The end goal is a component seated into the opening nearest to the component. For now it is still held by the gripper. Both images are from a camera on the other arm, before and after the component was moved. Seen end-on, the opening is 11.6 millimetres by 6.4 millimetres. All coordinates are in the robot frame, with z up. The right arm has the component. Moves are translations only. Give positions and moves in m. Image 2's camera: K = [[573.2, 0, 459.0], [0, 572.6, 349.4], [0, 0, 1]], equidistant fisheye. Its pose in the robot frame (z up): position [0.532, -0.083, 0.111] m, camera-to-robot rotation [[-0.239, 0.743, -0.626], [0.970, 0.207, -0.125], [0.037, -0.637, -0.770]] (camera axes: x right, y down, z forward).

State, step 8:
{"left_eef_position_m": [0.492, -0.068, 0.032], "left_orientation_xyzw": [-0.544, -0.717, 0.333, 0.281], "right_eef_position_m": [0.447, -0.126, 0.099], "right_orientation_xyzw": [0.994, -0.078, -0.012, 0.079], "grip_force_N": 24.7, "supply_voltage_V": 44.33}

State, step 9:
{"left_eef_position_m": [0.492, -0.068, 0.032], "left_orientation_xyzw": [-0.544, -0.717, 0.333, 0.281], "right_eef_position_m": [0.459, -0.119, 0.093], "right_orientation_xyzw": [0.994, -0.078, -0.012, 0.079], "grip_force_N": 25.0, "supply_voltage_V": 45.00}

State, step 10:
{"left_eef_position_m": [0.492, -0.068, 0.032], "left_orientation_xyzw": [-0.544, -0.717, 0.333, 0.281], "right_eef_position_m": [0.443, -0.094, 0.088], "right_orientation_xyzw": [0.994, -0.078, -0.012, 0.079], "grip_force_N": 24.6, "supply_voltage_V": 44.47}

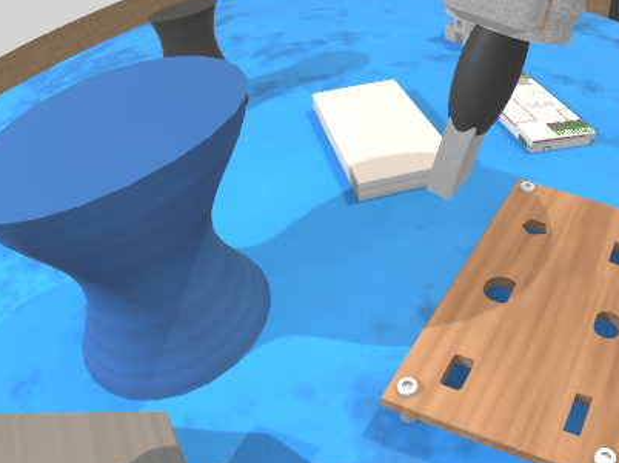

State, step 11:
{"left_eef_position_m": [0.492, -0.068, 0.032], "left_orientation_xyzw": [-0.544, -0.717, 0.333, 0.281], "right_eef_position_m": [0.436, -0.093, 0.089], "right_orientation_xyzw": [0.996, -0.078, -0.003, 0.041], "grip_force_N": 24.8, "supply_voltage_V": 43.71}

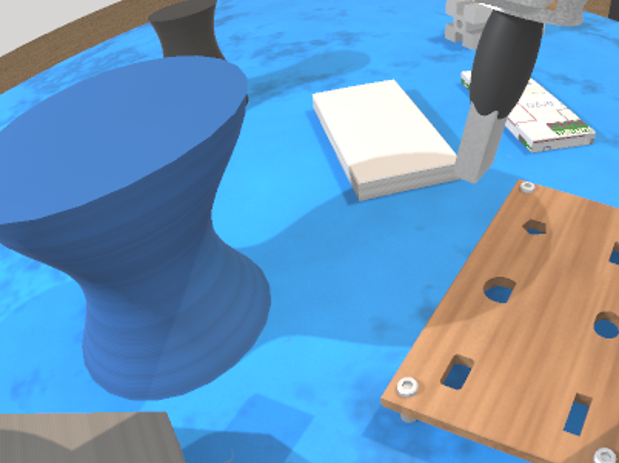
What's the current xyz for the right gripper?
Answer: [0.436, -0.093, 0.089]
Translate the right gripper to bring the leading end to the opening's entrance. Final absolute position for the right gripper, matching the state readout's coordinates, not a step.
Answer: [0.433, -0.094, 0.022]
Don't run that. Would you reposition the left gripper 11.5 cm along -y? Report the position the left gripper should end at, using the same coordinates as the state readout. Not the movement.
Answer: [0.492, -0.183, 0.032]
